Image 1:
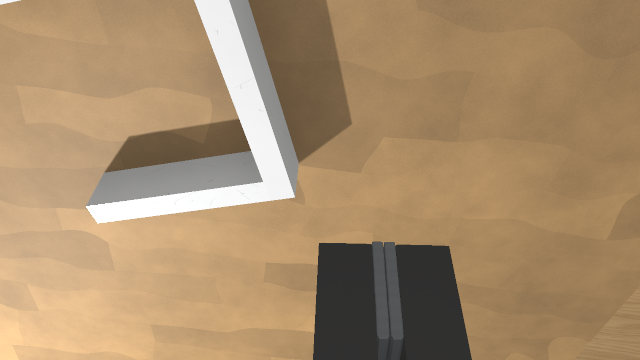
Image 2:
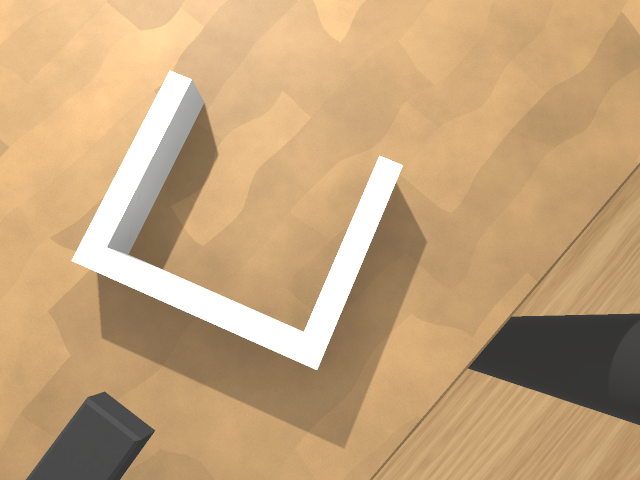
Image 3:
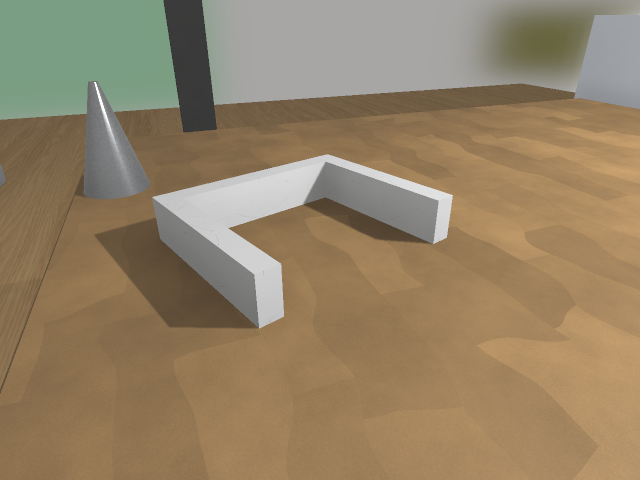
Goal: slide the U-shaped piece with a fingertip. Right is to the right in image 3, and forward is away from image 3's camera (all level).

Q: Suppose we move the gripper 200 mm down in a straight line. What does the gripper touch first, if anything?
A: The table
